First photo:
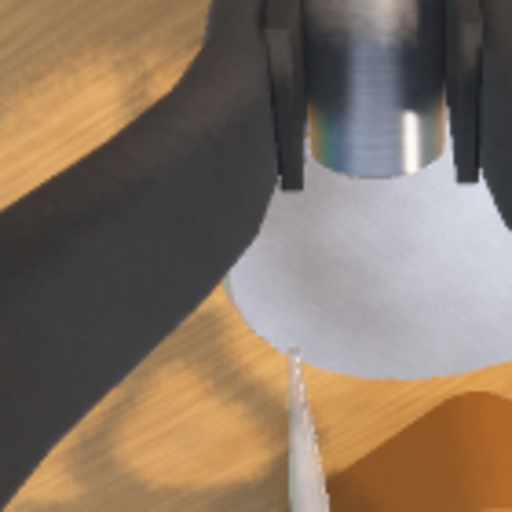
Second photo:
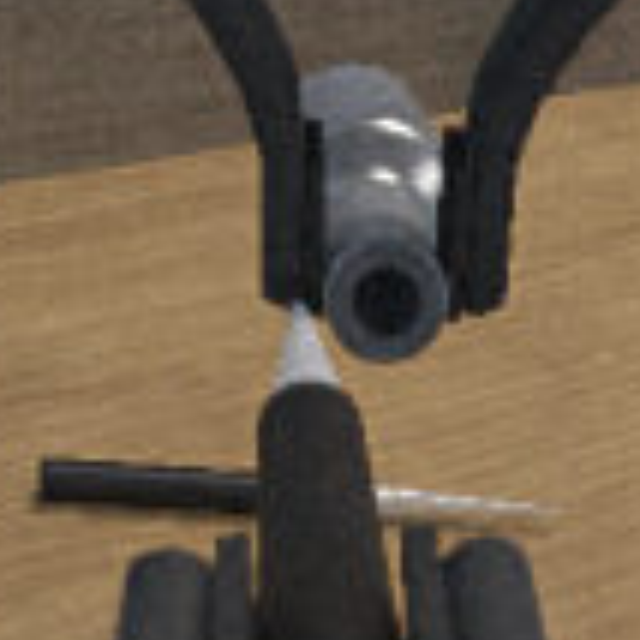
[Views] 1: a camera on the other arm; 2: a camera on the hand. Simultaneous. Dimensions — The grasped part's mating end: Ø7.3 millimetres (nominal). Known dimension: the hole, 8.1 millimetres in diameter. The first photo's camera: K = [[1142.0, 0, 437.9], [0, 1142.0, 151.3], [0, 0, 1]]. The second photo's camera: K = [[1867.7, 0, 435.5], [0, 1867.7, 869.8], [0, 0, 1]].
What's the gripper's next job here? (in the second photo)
Move the grasped part 10.1 mm to the right and 4.3 mm toward the bottom of the picture. Then push it straight in.
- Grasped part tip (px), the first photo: (293, 350)
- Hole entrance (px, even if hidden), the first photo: (377, 146)
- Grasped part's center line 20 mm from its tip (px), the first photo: (306, 477)
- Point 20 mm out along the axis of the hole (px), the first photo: (382, 299)
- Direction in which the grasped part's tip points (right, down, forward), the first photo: [-0.02, -0.86, -0.50]
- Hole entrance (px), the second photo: (386, 302)
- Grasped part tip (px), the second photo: (298, 308)
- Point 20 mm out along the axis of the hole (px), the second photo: (395, 341)
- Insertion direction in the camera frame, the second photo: [-0.07, -0.47, 0.88]
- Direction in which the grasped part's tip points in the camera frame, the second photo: [-0.08, -0.49, 0.87]
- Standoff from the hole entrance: 23.9 mm
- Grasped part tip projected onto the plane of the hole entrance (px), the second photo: (297, 264)
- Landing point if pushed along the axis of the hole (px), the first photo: (278, 168)
